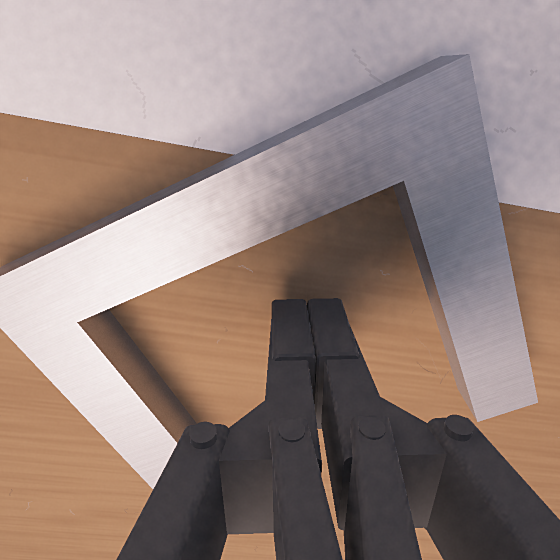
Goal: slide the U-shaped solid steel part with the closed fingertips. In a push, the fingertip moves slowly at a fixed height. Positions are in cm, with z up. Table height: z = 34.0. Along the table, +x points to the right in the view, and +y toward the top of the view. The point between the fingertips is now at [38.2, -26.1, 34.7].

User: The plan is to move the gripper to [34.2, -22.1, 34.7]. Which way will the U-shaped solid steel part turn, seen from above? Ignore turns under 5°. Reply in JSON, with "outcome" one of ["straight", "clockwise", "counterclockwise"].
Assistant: {"outcome": "straight"}
